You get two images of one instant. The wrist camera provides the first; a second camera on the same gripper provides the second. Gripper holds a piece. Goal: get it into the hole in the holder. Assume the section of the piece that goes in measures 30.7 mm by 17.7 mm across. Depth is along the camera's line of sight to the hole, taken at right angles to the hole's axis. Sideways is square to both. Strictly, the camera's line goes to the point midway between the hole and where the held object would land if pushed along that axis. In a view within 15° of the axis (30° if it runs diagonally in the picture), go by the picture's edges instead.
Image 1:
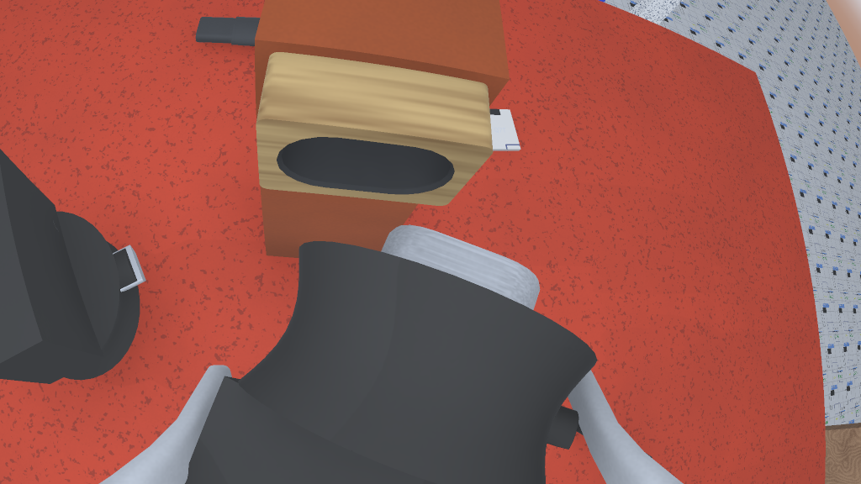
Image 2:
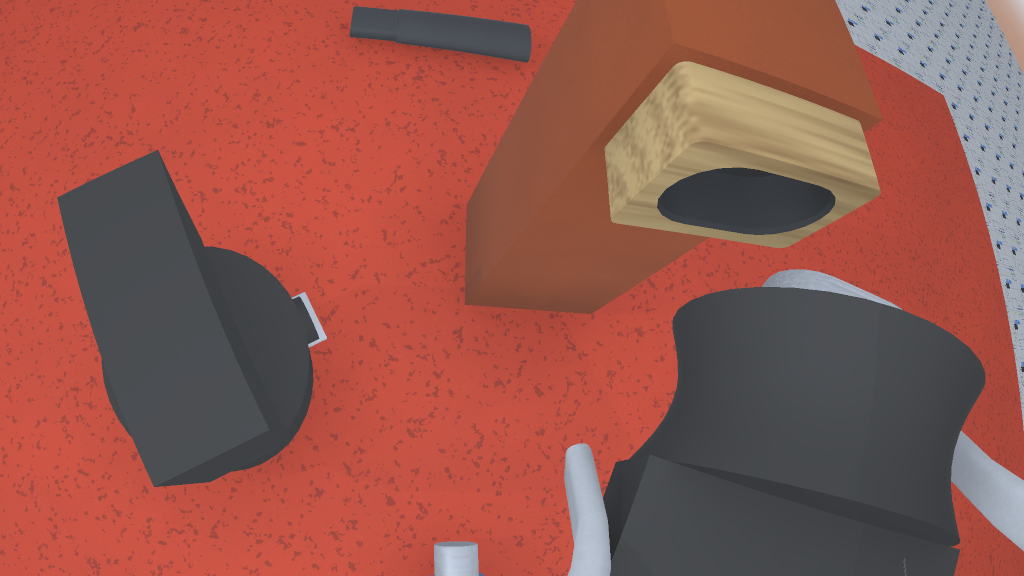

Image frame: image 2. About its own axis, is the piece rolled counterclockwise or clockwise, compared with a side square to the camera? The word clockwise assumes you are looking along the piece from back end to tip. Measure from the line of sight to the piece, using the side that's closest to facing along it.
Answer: clockwise
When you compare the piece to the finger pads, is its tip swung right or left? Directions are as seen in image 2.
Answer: right
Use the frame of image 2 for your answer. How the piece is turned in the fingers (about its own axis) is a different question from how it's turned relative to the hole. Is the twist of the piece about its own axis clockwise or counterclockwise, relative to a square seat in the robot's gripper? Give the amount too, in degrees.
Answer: 0°
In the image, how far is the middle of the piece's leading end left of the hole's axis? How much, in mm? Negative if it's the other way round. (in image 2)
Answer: -12
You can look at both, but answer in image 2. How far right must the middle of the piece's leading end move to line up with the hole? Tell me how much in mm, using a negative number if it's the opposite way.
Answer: -12
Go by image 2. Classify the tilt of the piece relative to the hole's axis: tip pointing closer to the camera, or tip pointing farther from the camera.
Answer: farther
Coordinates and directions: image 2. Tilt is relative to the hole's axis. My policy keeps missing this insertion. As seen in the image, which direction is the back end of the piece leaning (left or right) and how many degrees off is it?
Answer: Left, 18 degrees
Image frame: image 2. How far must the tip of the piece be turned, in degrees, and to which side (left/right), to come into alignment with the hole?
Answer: 18 degrees, left
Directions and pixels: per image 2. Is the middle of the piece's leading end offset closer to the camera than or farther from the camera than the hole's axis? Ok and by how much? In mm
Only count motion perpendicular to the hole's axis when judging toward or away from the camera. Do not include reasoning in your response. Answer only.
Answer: 16 mm farther
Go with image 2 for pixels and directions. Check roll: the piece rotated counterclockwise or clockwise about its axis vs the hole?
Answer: counterclockwise
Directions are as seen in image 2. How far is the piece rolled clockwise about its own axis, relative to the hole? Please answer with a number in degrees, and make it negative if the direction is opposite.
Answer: -16
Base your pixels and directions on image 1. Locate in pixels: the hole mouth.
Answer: (366, 168)
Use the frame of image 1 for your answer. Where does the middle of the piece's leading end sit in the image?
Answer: (465, 258)
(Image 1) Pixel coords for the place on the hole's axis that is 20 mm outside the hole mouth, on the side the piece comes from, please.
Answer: (362, 272)
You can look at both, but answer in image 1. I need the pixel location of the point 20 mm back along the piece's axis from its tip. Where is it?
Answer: (427, 356)
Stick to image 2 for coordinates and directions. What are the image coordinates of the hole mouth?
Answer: (750, 205)
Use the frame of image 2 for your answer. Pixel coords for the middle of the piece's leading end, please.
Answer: (838, 305)
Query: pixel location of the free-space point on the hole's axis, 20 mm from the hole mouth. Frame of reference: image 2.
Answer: (768, 322)
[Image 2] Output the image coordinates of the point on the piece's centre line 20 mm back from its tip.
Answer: (818, 411)
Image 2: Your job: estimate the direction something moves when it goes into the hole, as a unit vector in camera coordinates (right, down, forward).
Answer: [-0.01, -0.95, 0.31]
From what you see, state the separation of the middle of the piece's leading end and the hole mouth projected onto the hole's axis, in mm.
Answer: 15
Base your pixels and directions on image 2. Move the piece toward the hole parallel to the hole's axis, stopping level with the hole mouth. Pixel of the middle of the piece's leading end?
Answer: (823, 226)
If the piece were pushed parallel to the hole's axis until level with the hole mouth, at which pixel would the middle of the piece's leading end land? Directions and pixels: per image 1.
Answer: (463, 184)
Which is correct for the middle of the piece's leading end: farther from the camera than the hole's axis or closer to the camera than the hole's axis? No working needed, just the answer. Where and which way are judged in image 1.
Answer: farther
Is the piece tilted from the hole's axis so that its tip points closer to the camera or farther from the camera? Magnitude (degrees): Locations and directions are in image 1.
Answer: 1° farther
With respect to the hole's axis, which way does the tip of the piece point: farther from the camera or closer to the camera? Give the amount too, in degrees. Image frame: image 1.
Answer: 1° farther
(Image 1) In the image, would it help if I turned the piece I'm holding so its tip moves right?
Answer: No
